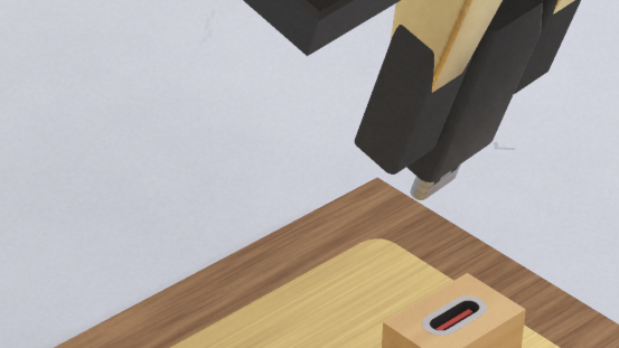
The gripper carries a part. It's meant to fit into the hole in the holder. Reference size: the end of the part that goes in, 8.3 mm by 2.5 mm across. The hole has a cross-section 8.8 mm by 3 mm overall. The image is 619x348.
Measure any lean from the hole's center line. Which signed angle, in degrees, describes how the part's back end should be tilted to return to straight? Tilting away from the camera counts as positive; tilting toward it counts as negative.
+13°

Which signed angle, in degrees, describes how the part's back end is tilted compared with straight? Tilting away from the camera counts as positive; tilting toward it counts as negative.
-13°

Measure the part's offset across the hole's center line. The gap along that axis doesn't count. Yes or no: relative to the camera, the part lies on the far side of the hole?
Yes

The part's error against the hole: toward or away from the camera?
Away

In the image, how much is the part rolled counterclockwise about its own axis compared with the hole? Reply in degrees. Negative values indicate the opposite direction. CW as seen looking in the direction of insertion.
+5

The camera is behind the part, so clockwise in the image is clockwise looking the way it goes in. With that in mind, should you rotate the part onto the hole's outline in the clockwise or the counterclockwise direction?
Rotate it in the clockwise direction.

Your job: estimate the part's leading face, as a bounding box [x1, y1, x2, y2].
[409, 168, 455, 201]

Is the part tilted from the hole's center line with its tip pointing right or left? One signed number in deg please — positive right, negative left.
-13

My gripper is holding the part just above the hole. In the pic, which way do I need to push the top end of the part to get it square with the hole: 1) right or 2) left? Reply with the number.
2

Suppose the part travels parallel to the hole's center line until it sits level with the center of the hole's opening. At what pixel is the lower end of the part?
[424, 305]

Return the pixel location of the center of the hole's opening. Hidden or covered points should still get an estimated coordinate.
[454, 315]

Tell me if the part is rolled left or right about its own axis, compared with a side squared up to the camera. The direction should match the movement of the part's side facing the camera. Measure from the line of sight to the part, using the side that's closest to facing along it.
Left

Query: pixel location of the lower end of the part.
[432, 184]

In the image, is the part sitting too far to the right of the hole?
No

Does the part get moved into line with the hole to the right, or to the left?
right
